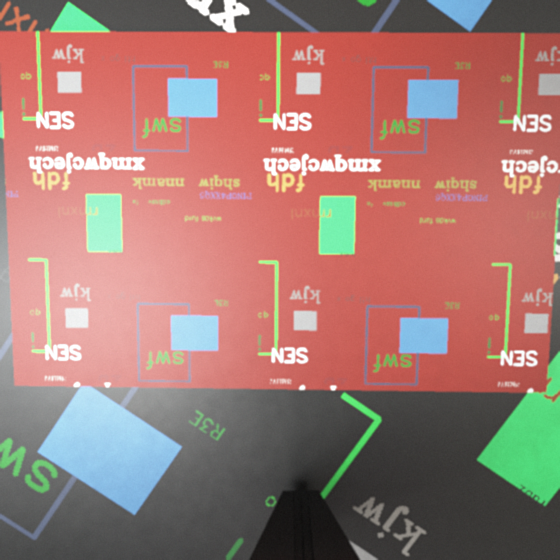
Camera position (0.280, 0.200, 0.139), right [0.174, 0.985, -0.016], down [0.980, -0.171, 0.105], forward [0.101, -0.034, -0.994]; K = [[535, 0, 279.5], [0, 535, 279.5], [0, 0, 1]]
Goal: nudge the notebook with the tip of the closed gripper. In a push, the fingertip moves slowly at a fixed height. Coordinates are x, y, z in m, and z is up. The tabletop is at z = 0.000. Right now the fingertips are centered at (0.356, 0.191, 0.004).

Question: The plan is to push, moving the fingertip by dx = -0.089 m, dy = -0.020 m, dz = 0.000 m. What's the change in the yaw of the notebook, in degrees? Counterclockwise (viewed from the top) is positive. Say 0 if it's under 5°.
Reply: -33

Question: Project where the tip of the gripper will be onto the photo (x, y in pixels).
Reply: (159, 189)

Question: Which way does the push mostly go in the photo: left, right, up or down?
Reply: up

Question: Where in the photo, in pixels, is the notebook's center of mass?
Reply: (280, 217)

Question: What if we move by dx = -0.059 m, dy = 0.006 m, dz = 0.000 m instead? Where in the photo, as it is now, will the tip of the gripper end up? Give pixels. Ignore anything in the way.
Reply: (283, 289)
